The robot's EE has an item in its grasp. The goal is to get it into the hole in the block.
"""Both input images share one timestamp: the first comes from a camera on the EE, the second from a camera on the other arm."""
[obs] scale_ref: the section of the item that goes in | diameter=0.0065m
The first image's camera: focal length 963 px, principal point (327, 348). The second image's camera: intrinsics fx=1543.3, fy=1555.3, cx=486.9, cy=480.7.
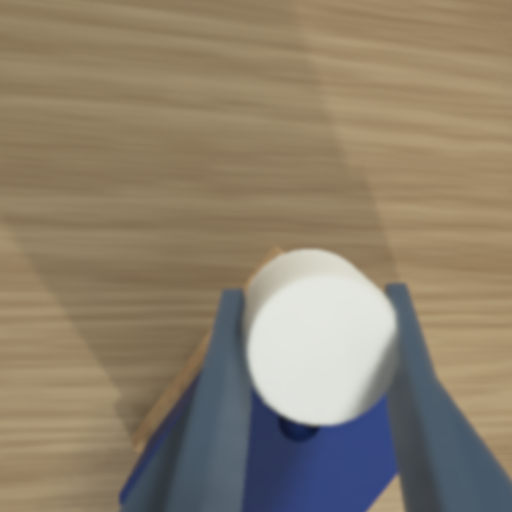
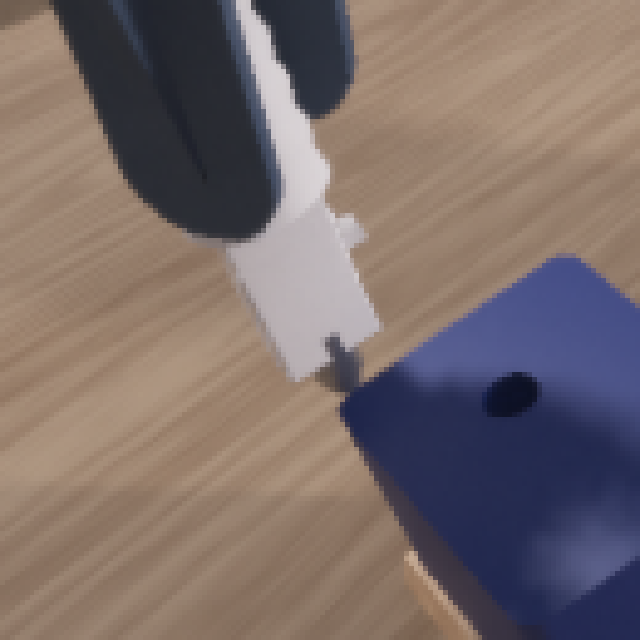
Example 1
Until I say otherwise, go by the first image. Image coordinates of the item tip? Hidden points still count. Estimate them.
(296, 289)

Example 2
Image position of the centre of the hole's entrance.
(299, 421)

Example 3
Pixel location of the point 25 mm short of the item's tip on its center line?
(307, 312)

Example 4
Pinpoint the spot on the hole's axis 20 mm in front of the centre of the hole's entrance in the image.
(298, 460)

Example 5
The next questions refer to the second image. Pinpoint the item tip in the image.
(347, 385)

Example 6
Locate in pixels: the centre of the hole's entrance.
(510, 395)

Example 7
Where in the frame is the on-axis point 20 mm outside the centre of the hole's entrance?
(453, 265)

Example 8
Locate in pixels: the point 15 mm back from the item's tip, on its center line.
(300, 288)

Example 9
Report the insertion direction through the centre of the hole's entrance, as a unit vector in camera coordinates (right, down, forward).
[0.31, 0.64, 0.70]

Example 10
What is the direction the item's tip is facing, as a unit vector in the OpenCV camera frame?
[0.30, 0.70, 0.65]

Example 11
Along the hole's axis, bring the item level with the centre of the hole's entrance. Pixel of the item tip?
(348, 386)

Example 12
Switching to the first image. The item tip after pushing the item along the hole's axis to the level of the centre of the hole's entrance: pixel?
(296, 289)

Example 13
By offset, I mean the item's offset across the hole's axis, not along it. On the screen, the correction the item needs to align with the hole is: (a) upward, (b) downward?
(b) downward

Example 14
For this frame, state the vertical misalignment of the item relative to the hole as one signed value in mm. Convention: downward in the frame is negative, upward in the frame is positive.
+22.2 mm

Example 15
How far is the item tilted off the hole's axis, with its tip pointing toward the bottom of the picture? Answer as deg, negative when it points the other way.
1.3

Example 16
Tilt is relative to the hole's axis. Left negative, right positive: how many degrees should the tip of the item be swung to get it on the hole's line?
4.0°

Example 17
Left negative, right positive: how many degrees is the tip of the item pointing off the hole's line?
-4.0°

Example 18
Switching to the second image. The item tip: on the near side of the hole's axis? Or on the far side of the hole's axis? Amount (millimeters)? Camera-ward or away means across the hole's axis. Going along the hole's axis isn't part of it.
14.4 mm to the far side

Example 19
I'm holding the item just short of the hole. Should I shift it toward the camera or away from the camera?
I should shift it toward the camera.

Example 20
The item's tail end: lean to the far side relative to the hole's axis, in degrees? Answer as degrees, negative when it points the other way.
3.8

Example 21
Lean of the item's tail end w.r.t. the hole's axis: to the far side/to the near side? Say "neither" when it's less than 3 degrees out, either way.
far side
